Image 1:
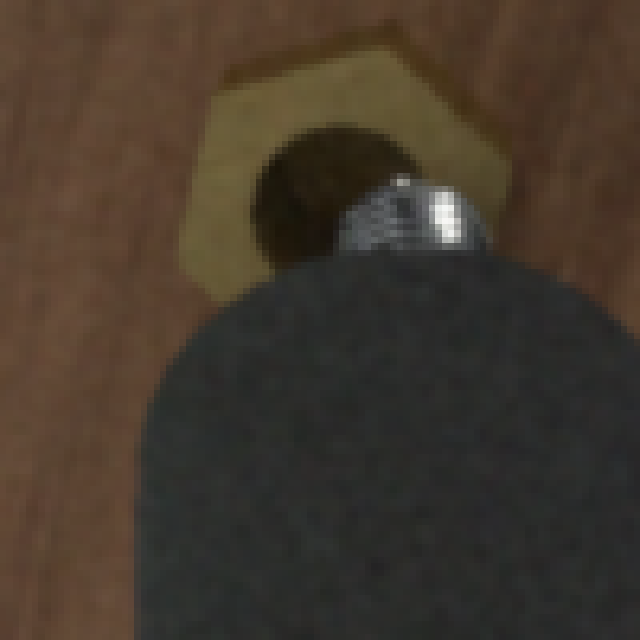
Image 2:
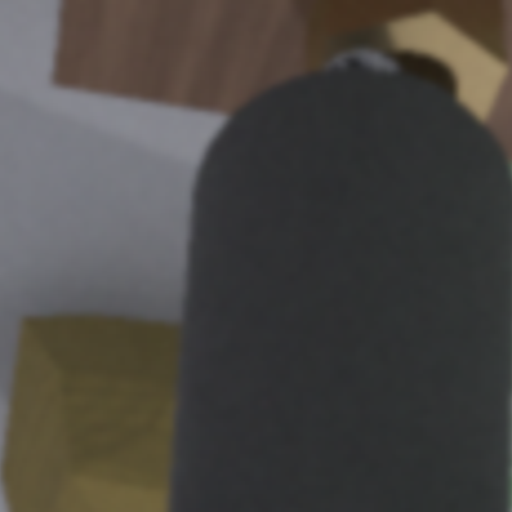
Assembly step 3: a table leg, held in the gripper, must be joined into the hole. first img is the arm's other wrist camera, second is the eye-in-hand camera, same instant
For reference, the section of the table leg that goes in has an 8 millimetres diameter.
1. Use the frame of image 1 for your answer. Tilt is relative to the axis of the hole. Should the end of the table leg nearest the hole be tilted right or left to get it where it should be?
right

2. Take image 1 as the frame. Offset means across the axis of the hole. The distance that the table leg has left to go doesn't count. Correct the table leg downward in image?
No

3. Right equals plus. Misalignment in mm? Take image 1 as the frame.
4 mm

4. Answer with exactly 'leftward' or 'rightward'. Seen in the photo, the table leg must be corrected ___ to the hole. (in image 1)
leftward

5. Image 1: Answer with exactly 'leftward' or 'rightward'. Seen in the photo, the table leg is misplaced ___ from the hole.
rightward

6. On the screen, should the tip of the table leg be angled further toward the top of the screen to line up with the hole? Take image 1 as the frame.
No

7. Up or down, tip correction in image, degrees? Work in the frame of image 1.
Down 19.3°
